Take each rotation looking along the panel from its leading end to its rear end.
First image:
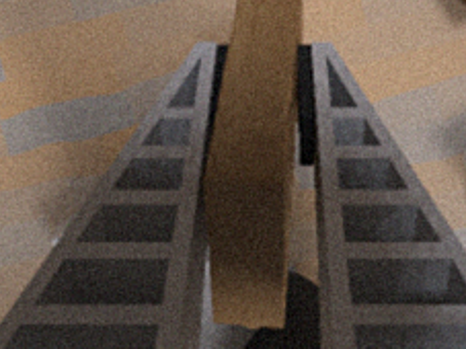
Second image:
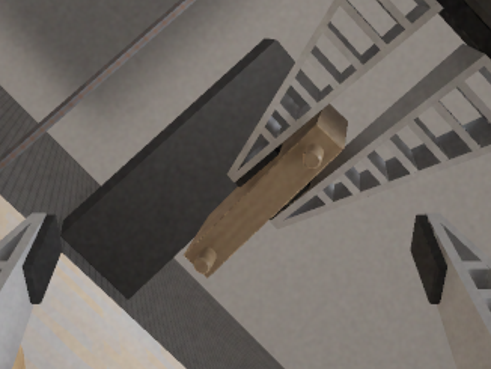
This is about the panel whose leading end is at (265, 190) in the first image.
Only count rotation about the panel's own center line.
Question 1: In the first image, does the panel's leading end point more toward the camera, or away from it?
Away
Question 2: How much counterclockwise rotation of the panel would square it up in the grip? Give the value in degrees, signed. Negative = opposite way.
-4.2
